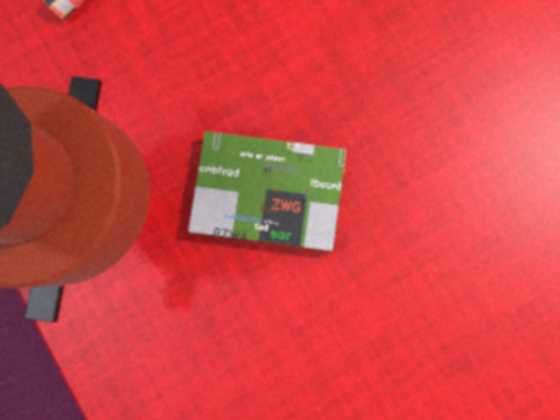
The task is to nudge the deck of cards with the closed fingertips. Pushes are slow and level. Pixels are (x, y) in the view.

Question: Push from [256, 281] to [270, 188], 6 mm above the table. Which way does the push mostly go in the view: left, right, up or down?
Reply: up

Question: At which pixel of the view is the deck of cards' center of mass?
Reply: [269, 191]

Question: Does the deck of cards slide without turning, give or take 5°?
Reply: Yes
